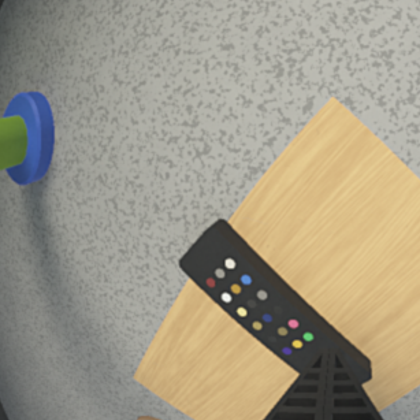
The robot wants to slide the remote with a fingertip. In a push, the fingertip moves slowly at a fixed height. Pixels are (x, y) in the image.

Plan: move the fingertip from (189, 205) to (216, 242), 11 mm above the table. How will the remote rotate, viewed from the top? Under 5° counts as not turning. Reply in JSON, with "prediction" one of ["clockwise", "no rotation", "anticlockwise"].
{"prediction": "no rotation"}
